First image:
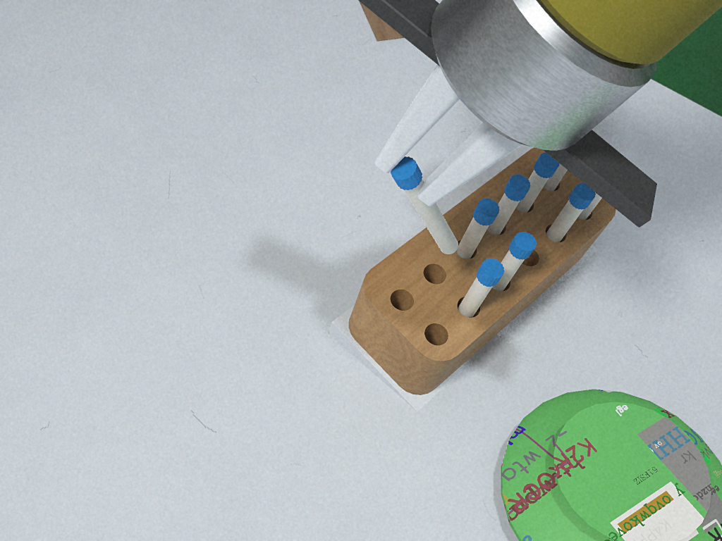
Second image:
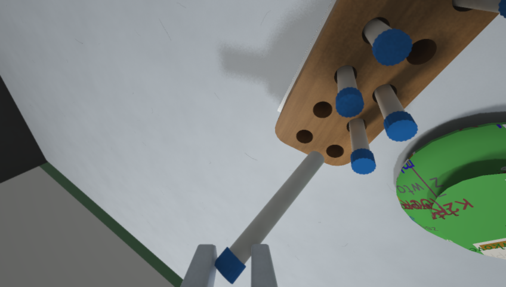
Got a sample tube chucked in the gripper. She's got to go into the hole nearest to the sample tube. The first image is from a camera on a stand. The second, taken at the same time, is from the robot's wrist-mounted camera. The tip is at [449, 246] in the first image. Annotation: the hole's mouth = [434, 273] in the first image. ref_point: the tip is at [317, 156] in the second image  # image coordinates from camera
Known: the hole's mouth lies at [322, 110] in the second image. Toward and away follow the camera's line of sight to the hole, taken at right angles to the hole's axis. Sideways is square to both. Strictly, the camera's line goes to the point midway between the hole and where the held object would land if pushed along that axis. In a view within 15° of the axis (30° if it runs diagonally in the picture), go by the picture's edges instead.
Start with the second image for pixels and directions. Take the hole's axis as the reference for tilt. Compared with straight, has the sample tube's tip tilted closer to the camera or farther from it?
Closer to the camera.

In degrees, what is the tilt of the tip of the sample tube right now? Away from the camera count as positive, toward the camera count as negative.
-15°

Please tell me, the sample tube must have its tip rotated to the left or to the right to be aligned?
To the left.

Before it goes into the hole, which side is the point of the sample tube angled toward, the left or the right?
It's angled toward the right.

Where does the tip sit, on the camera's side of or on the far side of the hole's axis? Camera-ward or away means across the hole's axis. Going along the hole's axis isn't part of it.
far side

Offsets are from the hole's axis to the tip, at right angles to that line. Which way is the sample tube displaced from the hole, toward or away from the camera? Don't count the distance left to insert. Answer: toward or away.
away
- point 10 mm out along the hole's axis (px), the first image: [440, 263]
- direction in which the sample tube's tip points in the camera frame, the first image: [0.35, 0.42, 0.84]
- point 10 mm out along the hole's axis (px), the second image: [321, 118]
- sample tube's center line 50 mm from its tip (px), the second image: [249, 239]
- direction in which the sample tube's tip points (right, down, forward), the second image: [0.66, -0.65, 0.37]
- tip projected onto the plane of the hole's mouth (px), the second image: [321, 120]
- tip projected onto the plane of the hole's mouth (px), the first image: [429, 285]
